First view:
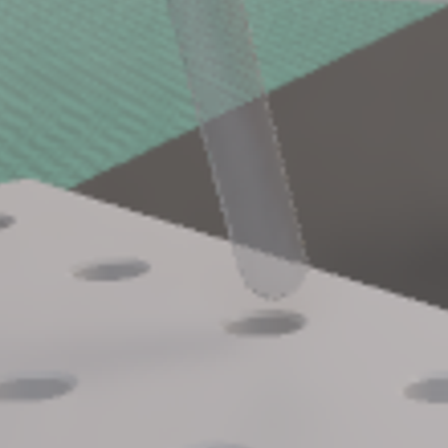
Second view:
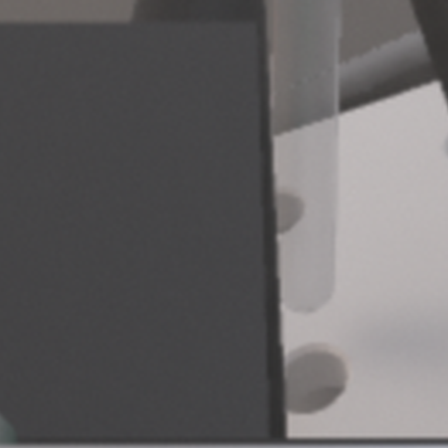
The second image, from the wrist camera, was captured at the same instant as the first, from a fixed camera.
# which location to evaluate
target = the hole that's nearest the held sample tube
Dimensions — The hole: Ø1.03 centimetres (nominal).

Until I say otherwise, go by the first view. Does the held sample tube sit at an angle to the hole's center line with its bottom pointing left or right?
right

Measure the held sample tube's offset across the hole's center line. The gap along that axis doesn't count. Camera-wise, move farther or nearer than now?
Farther

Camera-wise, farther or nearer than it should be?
Nearer

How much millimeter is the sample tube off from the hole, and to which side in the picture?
2 mm to the right

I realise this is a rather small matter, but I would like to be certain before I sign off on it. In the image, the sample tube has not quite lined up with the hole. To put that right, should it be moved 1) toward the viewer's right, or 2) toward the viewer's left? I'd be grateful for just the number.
2

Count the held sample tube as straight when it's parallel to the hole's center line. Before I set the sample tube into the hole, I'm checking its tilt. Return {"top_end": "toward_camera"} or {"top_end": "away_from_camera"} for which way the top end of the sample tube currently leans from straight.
{"top_end": "toward_camera"}

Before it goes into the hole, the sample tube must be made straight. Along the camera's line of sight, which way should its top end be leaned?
Away from the camera
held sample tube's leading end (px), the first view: (280, 292)
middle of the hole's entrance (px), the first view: (263, 323)
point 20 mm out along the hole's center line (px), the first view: (257, 176)
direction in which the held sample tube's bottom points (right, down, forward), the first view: [0.15, 0.83, 0.53]
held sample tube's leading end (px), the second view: (302, 306)
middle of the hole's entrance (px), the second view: (309, 377)
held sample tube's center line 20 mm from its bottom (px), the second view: (304, 176)
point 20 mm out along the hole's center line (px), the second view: (267, 262)
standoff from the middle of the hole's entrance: 6 mm
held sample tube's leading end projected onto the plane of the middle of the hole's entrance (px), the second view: (314, 339)
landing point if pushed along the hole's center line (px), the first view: (282, 336)

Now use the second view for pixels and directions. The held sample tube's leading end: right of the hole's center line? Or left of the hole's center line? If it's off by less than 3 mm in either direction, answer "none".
none

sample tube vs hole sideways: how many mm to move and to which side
2 mm, left

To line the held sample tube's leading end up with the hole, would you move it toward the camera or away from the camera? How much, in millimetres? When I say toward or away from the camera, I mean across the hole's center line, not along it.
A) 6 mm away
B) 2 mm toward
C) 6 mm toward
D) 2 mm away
C

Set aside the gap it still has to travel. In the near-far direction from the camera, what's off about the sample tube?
It's too far from the camera.
